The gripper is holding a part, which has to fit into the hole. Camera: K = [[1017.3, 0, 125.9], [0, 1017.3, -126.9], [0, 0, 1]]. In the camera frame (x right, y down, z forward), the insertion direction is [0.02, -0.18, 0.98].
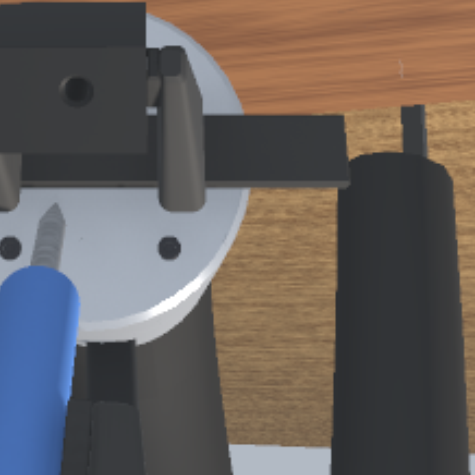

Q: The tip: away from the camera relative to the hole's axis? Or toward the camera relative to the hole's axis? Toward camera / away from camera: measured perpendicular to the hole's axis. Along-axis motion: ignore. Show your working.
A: Tip at [56, 204], hole at [76, 91]
Gap along the axis ≈ 26.4 mm
Pushed straight in, it lands at [71, 116]
Its miss has a component of 26.0 px away from the camera
Scale that way ≈ 6.22 px/mm
Offset = 26.0 / 6.22 = 4.2 mm
Final answer: away

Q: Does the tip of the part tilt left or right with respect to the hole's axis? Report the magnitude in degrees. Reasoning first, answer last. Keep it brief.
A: Tip at [56, 204]
30 mm back along its center line: [28, 360]
If it were straight, that would be at [29, 359]
The difference has a component of 1.3 px left
At about 10.32 px/mm, that's 1.3 / 10.32 = 0.1 mm
Its tail end leans asin(0.1 / 30) = 0° that way
Final answer: 0 degrees
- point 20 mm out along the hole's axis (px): [66, 151]
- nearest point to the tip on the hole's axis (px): [62, 174]
